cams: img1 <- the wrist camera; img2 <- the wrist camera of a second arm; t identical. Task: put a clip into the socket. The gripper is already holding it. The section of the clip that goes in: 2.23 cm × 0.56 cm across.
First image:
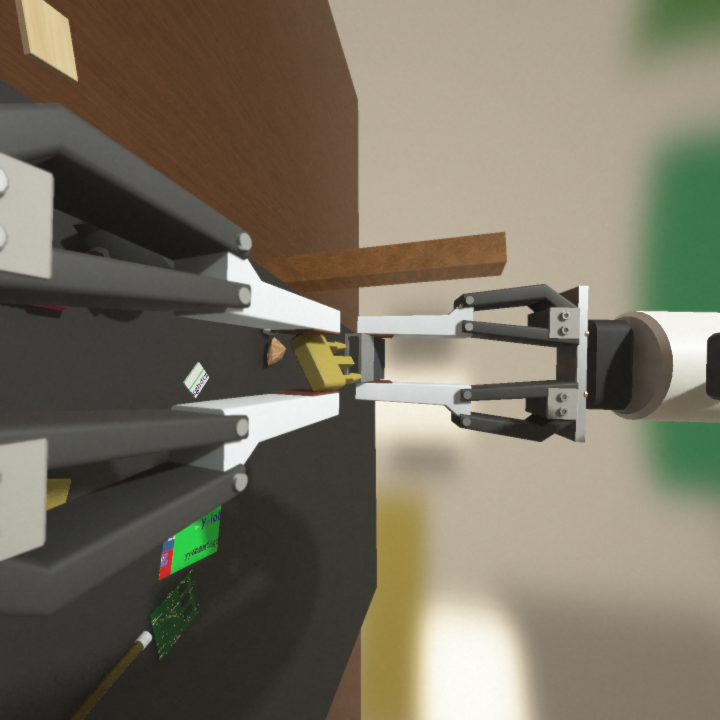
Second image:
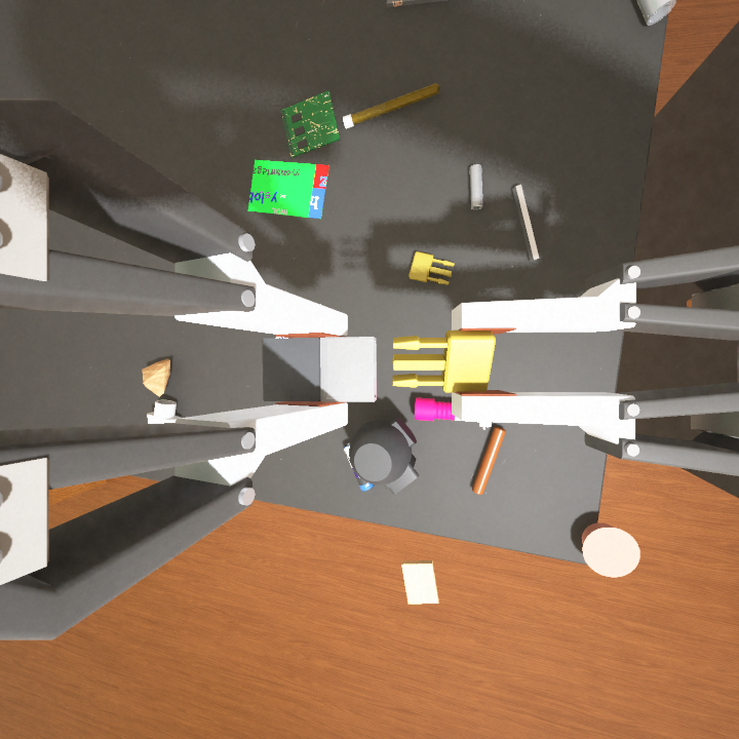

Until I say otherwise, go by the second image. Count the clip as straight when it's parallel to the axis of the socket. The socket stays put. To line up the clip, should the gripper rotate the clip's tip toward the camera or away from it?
Rotate the tip 5° away from the camera.
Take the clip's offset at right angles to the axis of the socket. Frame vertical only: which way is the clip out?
Toward the top
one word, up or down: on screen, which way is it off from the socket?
up
